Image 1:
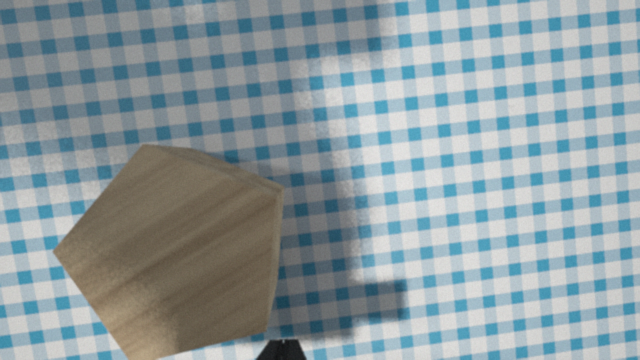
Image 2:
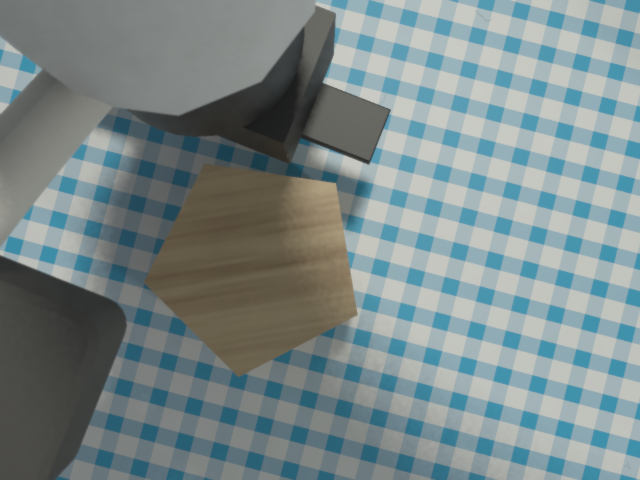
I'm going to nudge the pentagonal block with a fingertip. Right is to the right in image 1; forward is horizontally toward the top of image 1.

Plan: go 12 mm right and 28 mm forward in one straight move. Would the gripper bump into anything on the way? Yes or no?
Yes
